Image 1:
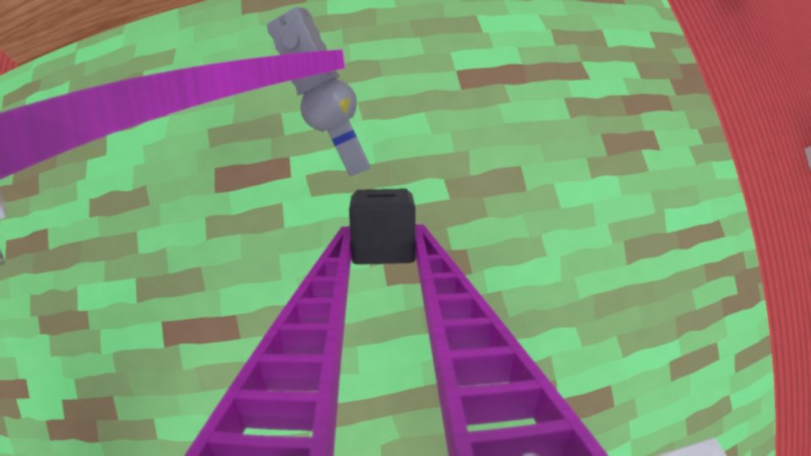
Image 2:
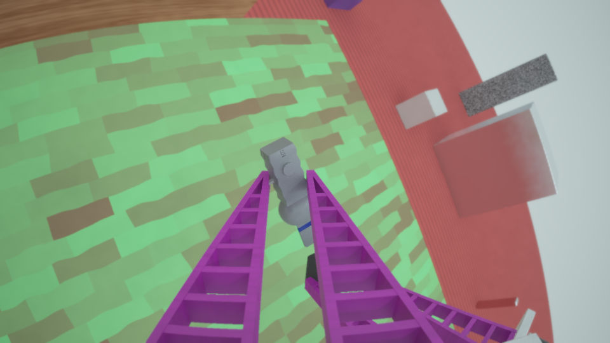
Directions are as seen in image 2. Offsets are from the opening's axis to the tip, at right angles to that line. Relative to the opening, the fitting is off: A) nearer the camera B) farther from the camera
B
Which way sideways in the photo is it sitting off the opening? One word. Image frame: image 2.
left
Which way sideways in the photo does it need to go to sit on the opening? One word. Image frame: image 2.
right
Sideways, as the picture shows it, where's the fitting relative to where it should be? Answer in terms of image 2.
Too far left
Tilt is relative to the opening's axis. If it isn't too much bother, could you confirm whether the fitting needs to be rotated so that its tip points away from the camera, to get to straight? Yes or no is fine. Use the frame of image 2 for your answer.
No
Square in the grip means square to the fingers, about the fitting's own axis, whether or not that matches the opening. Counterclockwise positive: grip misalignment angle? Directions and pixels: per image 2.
+27.2°
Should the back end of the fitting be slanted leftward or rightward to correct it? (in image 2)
It should be slanted rightward.
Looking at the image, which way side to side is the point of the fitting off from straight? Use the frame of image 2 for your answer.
Right
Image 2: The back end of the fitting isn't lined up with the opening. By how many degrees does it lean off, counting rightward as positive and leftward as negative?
-18.2°
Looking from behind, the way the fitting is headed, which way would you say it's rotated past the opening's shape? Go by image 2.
Clockwise.
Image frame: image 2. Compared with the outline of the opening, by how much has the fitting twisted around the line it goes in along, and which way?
Clockwise, 13.0°.
